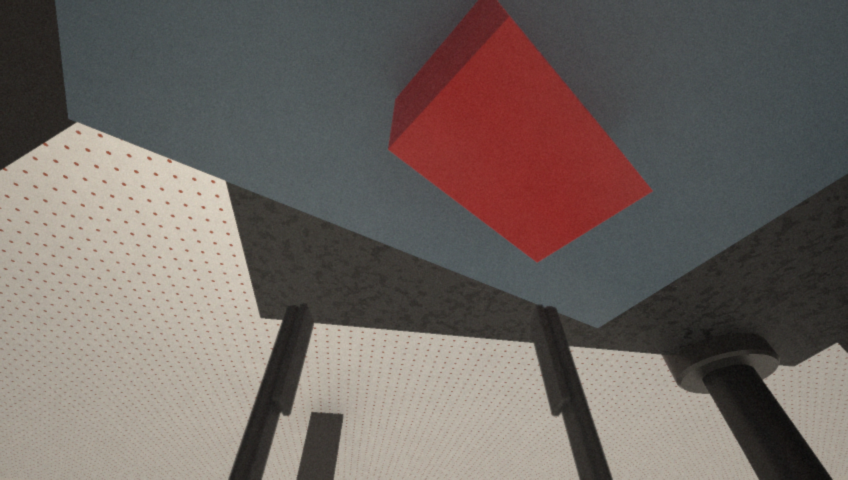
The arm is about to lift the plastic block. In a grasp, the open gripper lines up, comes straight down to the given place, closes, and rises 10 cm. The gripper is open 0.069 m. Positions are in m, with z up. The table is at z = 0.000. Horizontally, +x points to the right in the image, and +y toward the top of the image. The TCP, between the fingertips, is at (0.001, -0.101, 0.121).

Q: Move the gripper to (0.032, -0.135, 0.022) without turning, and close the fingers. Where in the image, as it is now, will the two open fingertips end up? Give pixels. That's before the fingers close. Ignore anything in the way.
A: (417, 204) and (535, 205)

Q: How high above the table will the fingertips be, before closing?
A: 0.022 m

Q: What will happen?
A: A finger hits the plastic block on the way in.
